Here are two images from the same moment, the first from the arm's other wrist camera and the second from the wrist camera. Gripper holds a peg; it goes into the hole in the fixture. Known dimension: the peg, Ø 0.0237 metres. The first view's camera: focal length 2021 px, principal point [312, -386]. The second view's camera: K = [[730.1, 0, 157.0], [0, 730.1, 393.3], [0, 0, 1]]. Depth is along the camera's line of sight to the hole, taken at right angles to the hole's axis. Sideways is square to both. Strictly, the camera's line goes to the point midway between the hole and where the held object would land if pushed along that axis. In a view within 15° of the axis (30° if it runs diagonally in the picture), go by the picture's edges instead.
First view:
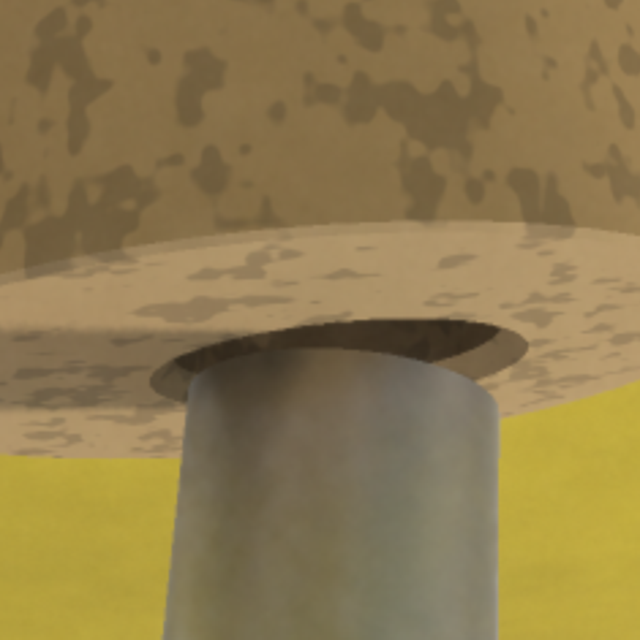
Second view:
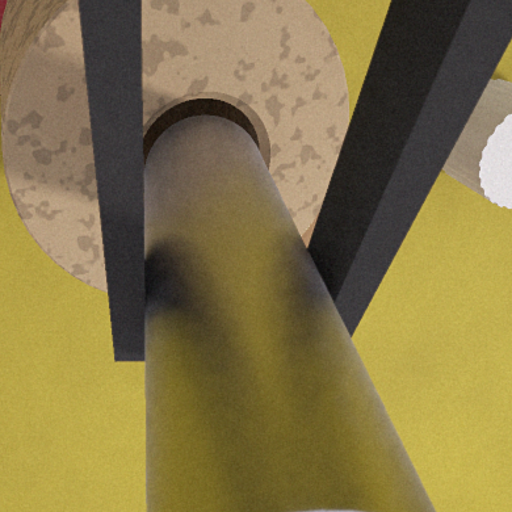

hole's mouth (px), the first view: [339, 367]
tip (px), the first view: [343, 405]
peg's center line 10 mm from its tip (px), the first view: [335, 544]
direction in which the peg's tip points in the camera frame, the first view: [0.07, -0.77, 0.64]
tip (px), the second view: [203, 177]
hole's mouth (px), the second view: [200, 165]
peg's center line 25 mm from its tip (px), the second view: [213, 221]
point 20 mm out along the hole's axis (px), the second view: [224, 211]
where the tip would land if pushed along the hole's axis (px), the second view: [200, 171]
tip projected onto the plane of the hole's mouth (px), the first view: [340, 371]

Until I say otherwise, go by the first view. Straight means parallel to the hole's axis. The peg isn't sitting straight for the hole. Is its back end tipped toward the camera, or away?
Toward

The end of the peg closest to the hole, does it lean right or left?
It leans right.

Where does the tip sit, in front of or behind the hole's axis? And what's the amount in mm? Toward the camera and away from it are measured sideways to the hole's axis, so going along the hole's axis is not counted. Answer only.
1.3 mm behind

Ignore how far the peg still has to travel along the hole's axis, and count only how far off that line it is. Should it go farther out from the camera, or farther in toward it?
Farther in toward the camera, 1.3 mm.
